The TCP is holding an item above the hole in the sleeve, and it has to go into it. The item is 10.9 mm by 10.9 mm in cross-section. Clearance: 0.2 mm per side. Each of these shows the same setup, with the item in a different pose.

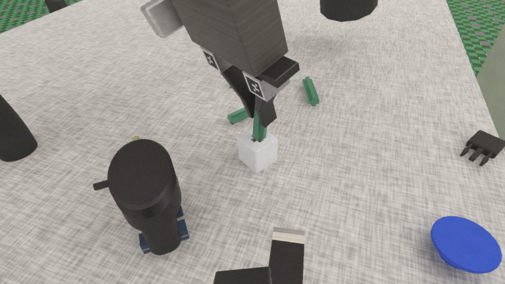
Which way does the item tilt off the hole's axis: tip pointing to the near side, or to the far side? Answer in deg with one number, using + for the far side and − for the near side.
-4

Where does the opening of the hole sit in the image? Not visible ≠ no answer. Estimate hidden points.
(257, 138)

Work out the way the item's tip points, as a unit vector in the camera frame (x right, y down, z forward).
[-0.06, 0.79, 0.61]

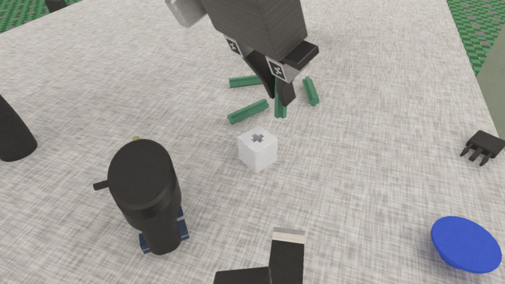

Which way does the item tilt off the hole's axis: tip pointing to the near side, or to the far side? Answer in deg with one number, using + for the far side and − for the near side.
0

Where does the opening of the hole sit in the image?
(257, 138)

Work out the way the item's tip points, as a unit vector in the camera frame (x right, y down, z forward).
[0.03, 0.75, 0.66]

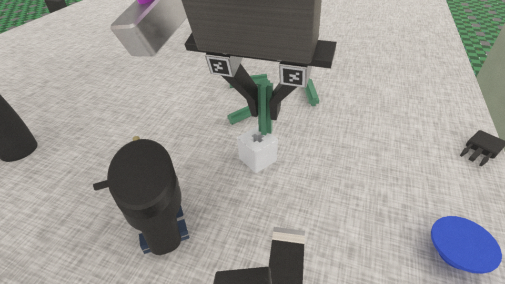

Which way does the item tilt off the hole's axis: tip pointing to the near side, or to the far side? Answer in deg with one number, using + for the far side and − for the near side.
0

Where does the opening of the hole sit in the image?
(257, 138)

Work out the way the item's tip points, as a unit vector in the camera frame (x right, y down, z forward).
[0.03, 0.75, 0.66]

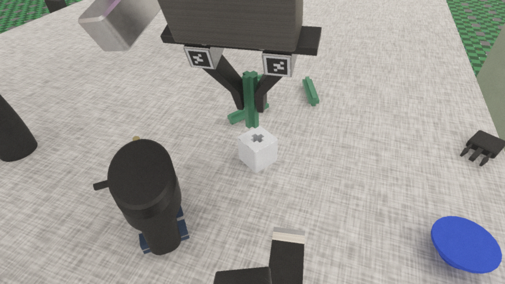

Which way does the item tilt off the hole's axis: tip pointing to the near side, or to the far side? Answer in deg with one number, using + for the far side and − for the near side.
1

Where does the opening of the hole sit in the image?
(257, 138)

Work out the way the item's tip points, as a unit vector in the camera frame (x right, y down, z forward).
[0.04, 0.74, 0.67]

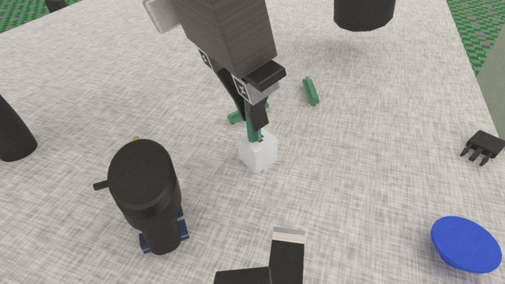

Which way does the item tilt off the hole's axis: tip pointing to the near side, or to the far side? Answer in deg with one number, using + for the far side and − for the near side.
3

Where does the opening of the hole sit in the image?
(257, 138)

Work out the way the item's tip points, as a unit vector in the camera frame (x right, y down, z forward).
[0.06, 0.71, 0.70]

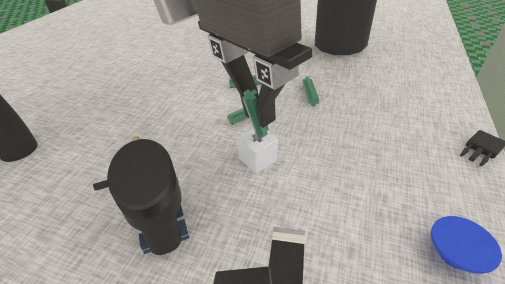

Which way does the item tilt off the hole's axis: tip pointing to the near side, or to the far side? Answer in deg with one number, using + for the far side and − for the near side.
15

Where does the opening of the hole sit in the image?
(257, 138)

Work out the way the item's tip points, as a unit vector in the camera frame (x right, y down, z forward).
[0.22, 0.54, 0.81]

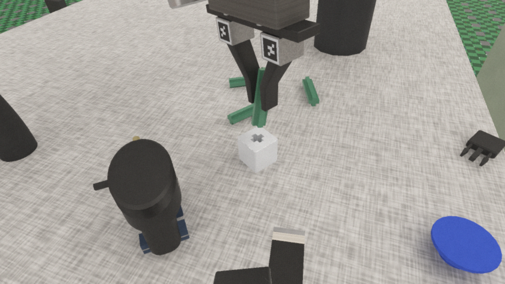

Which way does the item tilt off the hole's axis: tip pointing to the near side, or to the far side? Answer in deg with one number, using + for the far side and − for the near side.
-12

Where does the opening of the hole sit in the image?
(257, 138)

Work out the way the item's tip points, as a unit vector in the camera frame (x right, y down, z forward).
[-0.12, 0.86, 0.49]

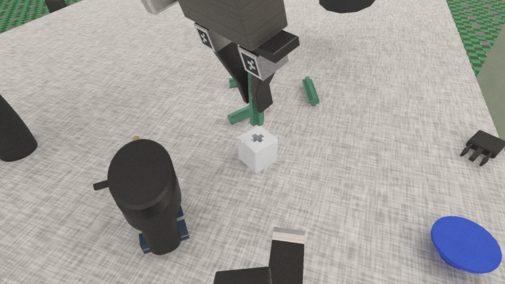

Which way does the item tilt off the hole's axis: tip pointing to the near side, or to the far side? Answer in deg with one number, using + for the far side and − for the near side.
0

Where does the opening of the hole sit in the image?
(257, 138)

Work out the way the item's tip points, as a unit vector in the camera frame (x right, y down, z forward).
[0.03, 0.75, 0.66]
